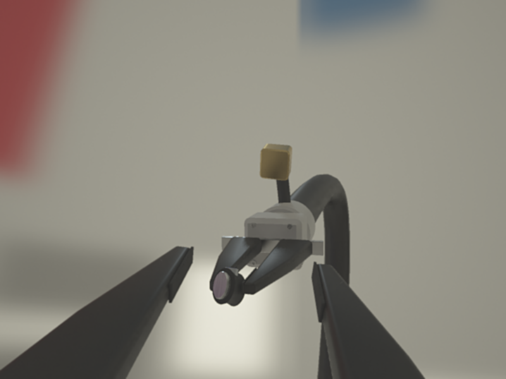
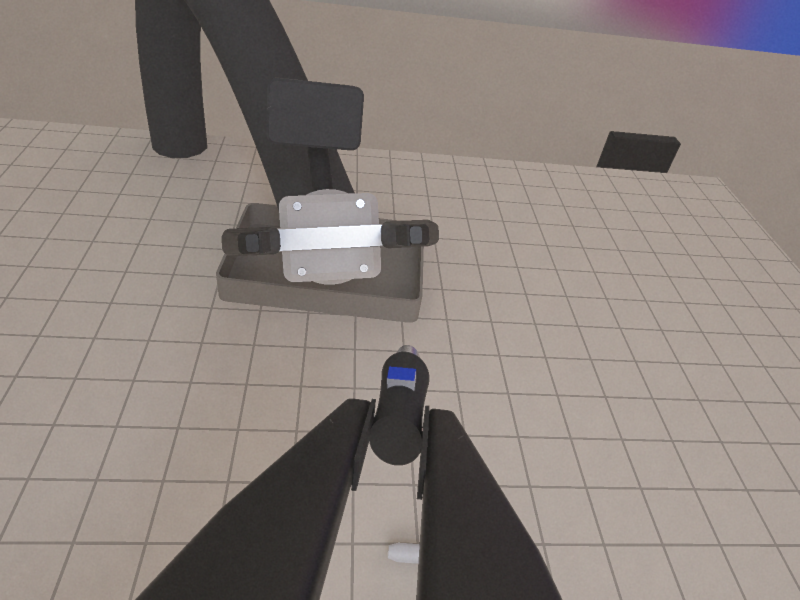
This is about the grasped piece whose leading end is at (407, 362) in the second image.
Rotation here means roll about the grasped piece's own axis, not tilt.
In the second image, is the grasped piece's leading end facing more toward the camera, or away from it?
away
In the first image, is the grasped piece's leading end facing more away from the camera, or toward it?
toward
